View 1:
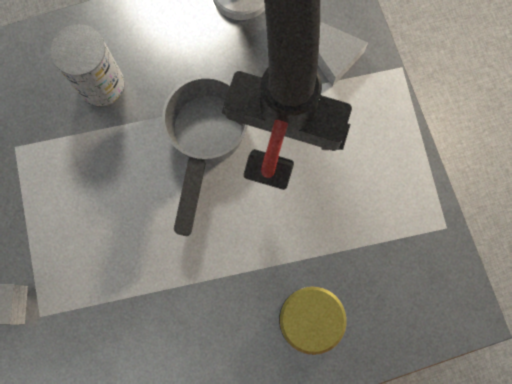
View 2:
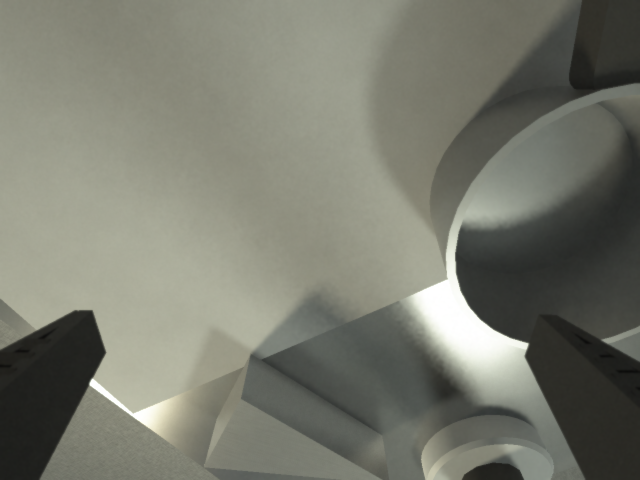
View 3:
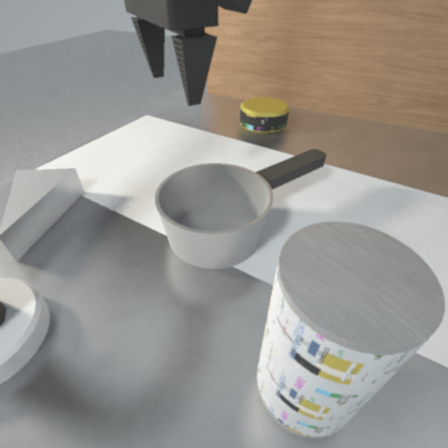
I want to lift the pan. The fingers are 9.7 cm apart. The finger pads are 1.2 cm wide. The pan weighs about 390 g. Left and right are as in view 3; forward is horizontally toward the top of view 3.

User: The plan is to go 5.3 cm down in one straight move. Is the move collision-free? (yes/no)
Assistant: yes
